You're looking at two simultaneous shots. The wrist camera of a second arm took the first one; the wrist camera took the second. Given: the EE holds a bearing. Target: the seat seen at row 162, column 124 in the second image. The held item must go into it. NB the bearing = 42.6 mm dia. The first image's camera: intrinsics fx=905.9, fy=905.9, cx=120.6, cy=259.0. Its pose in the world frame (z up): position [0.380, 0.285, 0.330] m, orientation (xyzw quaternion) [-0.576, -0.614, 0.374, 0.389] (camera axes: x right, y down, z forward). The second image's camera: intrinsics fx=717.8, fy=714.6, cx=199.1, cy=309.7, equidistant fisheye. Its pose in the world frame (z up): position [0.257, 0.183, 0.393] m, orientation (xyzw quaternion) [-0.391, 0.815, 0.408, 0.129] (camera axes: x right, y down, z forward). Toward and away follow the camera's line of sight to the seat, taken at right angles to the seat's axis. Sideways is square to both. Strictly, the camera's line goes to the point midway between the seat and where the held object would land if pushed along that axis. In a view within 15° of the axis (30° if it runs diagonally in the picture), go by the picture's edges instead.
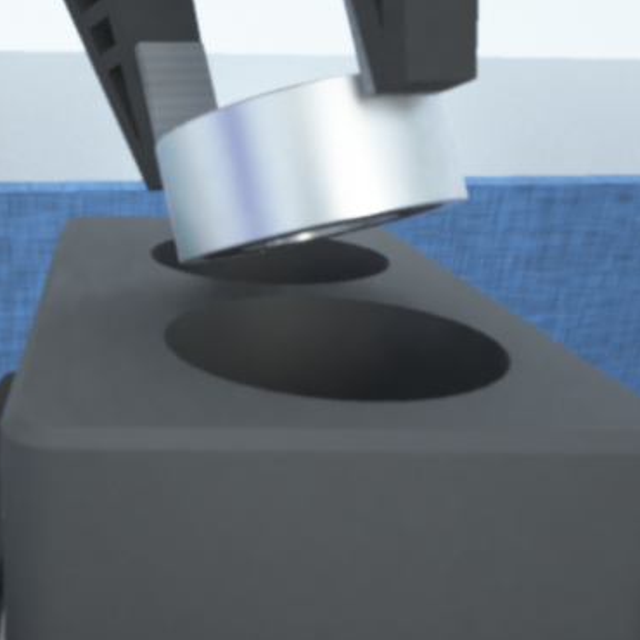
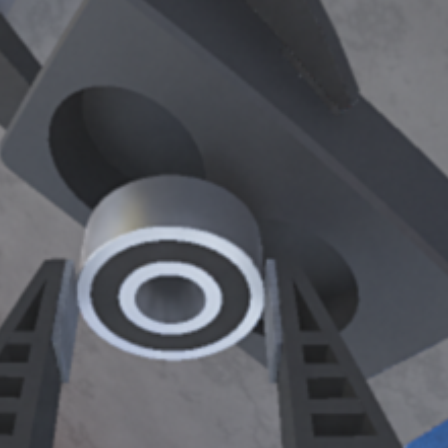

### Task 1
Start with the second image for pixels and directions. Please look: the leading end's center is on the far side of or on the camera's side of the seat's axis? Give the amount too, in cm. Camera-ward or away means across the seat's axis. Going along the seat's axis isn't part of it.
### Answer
0.5 cm to the far side
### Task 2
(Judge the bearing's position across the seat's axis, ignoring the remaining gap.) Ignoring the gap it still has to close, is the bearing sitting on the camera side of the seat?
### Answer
No
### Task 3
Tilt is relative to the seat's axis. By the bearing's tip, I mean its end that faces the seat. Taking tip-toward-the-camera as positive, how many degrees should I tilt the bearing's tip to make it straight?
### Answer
11 degrees
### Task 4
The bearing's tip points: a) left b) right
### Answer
a
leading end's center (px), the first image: (319, 233)
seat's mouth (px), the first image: (330, 339)
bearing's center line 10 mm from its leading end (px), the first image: (304, 168)
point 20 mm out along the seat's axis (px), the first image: (340, 184)
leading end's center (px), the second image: (172, 246)
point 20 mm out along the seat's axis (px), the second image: (85, 210)
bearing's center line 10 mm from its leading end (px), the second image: (171, 275)
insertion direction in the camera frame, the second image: [0.36, -0.69, 0.63]
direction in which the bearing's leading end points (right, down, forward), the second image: [0.00, -0.73, 0.69]
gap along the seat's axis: 1.0 cm
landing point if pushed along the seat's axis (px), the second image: (187, 222)
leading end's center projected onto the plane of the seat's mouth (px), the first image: (315, 295)
